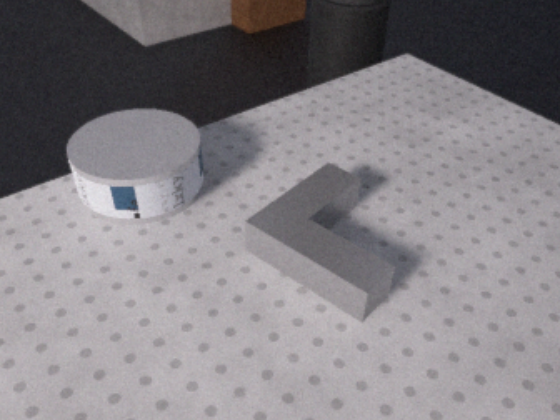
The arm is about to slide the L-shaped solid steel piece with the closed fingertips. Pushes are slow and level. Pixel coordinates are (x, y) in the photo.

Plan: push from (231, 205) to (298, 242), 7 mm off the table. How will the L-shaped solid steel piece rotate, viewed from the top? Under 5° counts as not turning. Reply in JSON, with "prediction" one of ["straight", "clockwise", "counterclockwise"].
{"prediction": "counterclockwise"}
